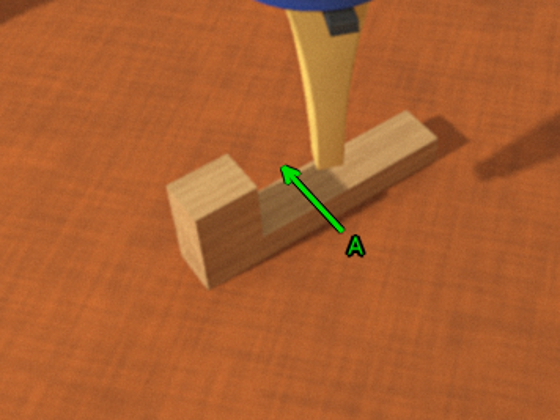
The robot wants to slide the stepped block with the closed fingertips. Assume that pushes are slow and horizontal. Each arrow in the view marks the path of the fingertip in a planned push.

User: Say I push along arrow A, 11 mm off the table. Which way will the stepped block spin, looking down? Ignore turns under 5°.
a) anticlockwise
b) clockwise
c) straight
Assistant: a
